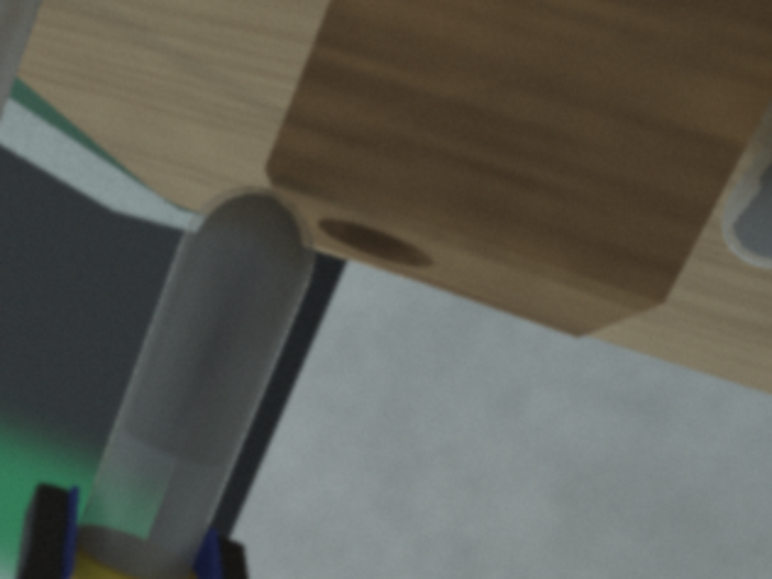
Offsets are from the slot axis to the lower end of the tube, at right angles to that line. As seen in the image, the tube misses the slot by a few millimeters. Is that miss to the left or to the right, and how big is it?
To the left, 19 mm
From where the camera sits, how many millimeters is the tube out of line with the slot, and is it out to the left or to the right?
19 mm, to the left
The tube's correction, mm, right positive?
19 mm
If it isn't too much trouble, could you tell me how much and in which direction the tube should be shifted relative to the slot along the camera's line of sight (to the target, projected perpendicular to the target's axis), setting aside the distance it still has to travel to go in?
21 mm away from the camera
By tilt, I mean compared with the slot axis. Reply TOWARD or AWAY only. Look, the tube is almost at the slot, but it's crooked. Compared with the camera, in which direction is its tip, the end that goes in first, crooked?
TOWARD
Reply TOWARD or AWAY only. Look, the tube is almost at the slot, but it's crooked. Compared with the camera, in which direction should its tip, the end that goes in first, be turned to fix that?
AWAY
